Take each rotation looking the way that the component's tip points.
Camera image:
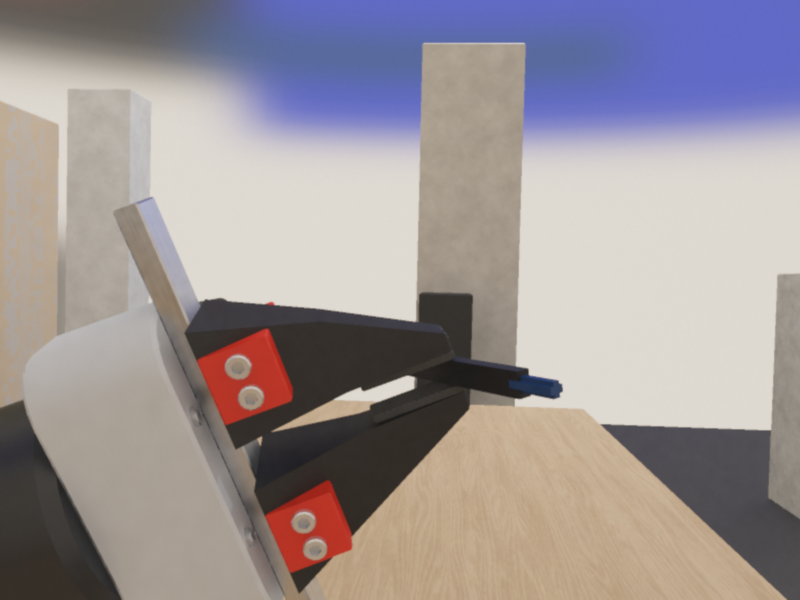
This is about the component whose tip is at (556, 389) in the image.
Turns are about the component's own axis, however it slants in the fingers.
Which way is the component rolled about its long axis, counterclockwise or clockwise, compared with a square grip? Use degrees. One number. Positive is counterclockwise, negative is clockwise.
15.2

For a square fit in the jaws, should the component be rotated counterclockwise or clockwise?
Clockwise

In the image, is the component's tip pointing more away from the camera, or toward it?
Toward
